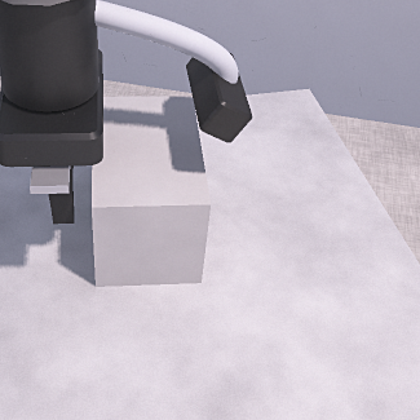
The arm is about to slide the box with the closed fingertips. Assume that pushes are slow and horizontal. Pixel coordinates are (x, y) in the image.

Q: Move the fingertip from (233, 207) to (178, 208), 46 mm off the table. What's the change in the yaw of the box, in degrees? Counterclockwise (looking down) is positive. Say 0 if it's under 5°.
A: -15
